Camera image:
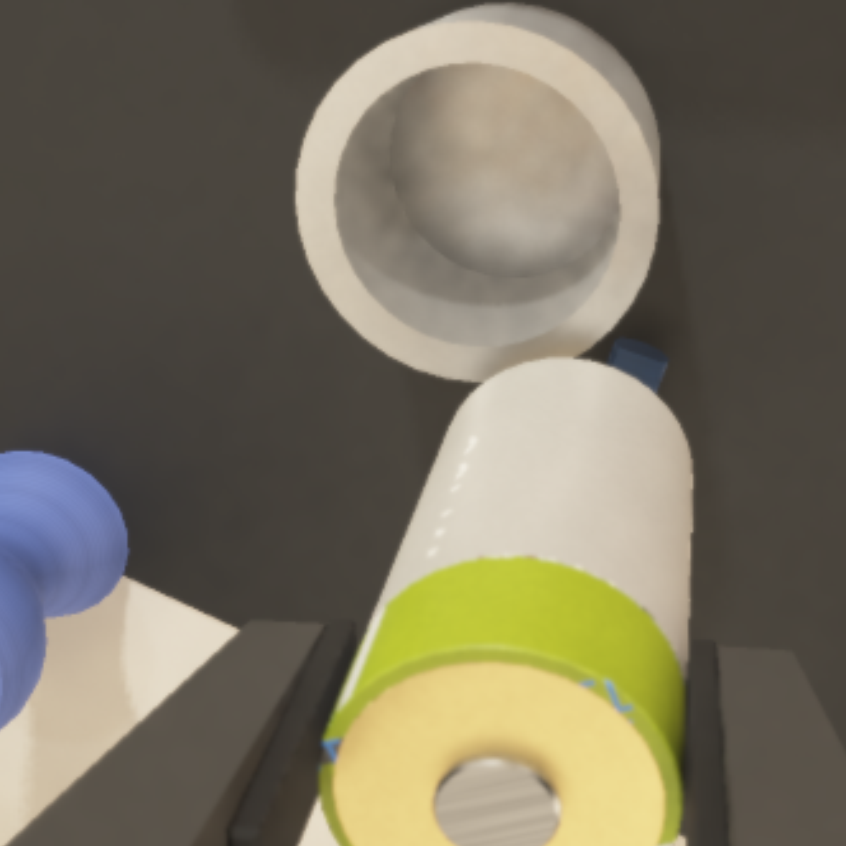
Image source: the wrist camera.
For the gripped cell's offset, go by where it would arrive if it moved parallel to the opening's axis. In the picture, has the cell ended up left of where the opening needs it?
No

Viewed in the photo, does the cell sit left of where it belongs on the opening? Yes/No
No

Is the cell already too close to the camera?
No

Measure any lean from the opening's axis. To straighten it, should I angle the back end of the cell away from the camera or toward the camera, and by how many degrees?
Toward the camera, 6 degrees

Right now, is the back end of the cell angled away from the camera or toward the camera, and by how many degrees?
Away from the camera, 6 degrees
